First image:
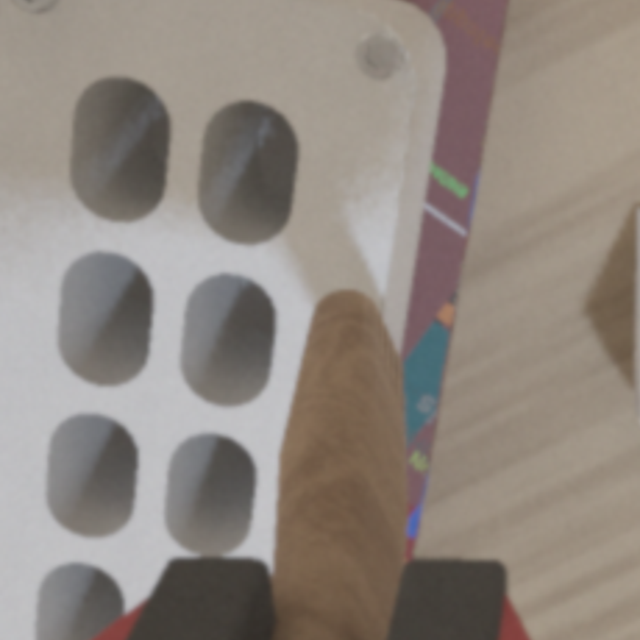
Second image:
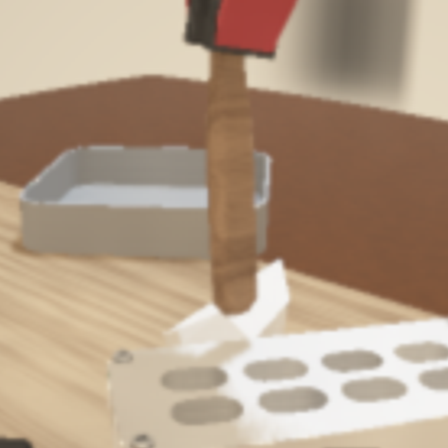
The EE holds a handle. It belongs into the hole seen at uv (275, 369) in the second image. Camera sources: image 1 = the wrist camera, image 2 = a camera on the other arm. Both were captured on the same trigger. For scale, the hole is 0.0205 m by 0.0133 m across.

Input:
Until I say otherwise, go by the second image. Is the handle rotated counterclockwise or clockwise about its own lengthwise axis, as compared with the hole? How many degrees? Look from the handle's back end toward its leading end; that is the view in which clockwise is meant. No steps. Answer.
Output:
Counterclockwise, 31°
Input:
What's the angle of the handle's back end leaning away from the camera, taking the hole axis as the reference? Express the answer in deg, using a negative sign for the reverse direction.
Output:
+7
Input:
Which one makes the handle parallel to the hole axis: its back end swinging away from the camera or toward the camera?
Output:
Toward
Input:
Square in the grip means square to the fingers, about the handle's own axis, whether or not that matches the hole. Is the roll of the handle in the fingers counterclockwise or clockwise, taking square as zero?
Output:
Counterclockwise
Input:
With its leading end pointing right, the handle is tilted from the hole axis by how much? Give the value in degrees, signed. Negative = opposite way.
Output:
+4
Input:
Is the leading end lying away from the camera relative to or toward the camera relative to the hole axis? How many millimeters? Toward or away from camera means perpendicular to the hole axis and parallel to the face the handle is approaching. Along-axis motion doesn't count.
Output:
Away, 16.7 mm
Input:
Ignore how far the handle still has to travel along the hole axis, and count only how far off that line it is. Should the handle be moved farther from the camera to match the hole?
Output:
No
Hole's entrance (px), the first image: (228, 341)
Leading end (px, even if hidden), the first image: (358, 338)
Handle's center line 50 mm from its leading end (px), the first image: (344, 490)
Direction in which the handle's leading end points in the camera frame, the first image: [-0.16, -0.26, 0.95]
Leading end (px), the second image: (236, 312)
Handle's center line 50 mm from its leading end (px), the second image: (229, 152)
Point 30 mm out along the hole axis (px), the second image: (279, 277)
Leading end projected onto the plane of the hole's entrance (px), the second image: (236, 342)
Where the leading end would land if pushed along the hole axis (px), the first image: (370, 315)
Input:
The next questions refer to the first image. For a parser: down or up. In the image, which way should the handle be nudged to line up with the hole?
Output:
down
